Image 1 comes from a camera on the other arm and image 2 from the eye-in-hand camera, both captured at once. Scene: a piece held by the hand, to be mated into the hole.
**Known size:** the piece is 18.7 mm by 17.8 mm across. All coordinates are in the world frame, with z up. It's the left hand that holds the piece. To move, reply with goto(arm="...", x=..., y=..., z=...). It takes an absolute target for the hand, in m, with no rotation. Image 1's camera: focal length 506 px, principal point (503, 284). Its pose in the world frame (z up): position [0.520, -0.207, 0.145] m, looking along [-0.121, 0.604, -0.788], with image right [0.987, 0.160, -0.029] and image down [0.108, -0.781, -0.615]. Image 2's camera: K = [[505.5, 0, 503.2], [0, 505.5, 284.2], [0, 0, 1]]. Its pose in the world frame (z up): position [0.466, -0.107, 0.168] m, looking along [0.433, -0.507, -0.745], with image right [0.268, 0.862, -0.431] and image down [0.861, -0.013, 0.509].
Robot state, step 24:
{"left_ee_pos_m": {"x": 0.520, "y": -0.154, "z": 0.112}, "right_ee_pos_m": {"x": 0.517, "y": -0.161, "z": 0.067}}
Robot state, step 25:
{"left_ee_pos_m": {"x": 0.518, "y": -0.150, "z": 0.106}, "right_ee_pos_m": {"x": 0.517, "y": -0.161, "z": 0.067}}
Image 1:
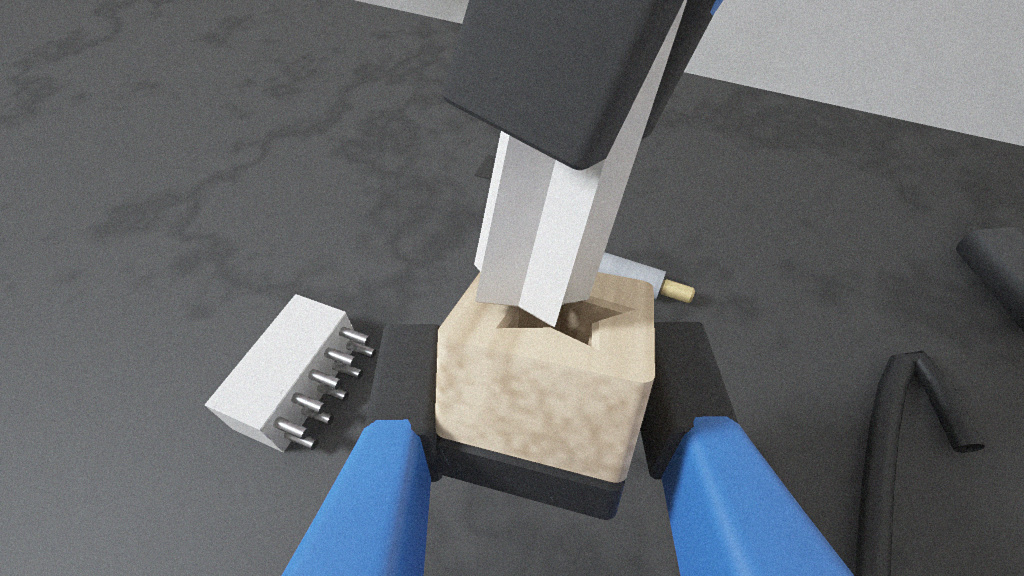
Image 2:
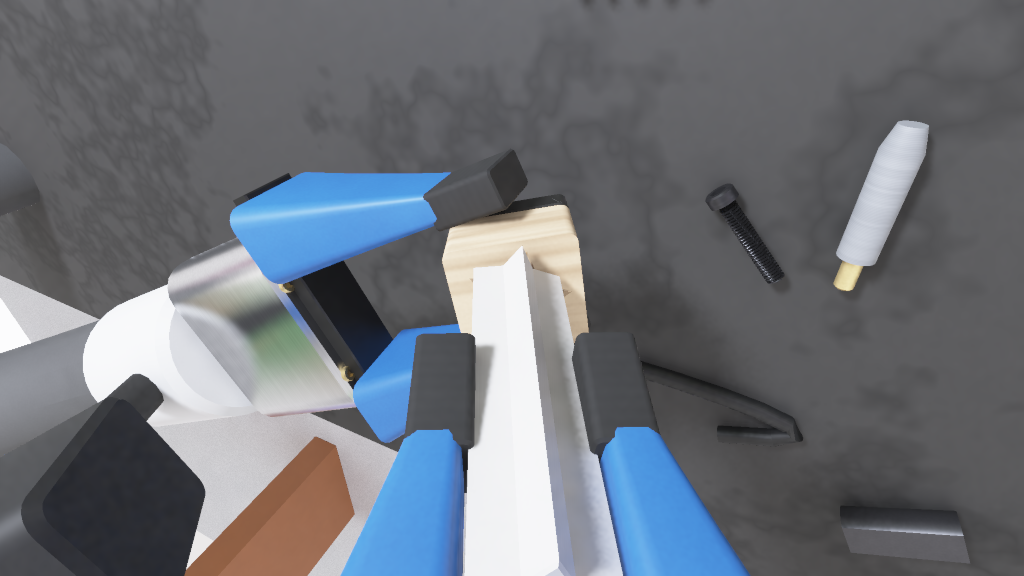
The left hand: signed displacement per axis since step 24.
{"x": -0.002, "y": 0.004, "z": -0.006}
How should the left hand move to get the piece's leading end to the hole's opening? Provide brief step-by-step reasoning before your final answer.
Now at {"x": 0.518, "y": -0.150, "z": 0.106}
Move by {"x": 0.005, "y": -0.001, "z": -0.001}
x: 0.518 + 0.005 = 0.523
y: -0.150 - 0.001 = -0.151
z: 0.106 - 0.001 = 0.105
=> goto(arm="left", x=0.523, y=-0.151, z=0.105)
